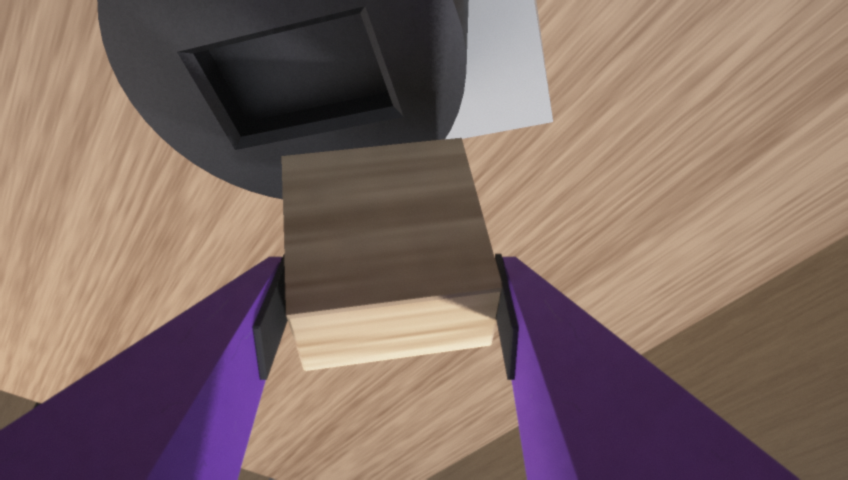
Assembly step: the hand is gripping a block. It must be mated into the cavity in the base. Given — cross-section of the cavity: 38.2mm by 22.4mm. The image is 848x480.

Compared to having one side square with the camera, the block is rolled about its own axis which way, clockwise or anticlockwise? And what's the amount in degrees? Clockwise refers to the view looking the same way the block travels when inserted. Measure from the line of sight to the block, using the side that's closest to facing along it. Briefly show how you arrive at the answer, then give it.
Across its leading end, its midline runs from (291, 188) to (456, 170)
Square to the camera, that would run from (292, 191) to (456, 167)
So it's rolled about 3° clockwise
Answer: Clockwise, 3°
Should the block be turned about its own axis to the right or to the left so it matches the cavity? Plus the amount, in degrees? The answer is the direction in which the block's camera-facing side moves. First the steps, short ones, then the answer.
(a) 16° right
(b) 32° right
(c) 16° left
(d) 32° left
Across its leading end, its midline runs from (291, 188) to (456, 170)
Matched to the cavity, that would run from (298, 202) to (454, 155)
So it's rolled about 16° to the right
Answer: c
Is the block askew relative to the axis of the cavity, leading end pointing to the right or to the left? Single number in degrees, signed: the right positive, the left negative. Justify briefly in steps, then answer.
Leading end at (375, 179)
30 mm back along its center line: (393, 298)
If it were straight, that would be at (355, 287)
The difference has a component of 40.8 px to the right
At about 5.49 px/mm, that's 40.8 / 5.49 = 7.4 mm
Its rear end leans asin(7.4 / 30) = 14° that way, so its leading end points to the left
Answer: -14
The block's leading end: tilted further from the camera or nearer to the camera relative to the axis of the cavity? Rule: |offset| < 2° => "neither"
Nearer
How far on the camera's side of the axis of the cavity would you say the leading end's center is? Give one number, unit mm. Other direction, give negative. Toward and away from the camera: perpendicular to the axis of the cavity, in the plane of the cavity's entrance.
-5.5
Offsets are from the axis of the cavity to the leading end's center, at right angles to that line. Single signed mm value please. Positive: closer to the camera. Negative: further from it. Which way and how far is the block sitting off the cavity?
-5.5
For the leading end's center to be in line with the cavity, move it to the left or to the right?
Left
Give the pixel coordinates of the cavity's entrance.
(293, 85)
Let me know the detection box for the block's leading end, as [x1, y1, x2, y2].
[284, 137, 458, 217]
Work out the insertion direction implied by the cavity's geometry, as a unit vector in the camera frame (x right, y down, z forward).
[0.06, -0.71, 0.70]
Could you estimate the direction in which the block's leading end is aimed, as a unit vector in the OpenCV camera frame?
[-0.16, -0.79, 0.60]
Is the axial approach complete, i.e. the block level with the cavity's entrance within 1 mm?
No
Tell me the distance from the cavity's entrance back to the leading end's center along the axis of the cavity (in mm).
16.1 mm
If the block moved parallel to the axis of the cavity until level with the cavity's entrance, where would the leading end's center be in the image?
(383, 134)
